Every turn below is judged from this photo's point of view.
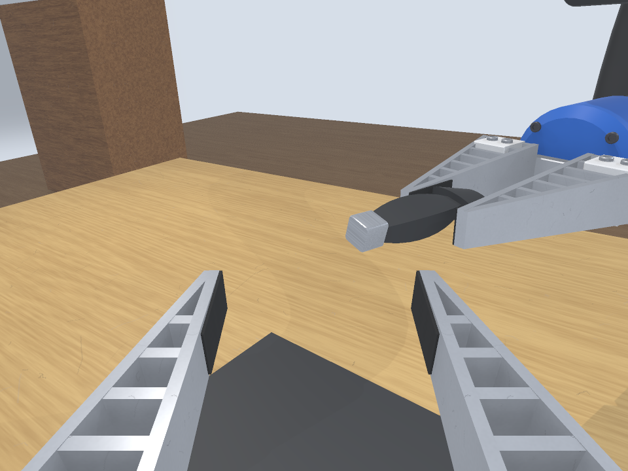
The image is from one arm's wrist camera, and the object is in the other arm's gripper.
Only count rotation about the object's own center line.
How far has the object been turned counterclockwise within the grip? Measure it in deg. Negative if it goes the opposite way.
-13.7
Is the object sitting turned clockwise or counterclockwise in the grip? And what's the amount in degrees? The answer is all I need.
clockwise, 13.7°
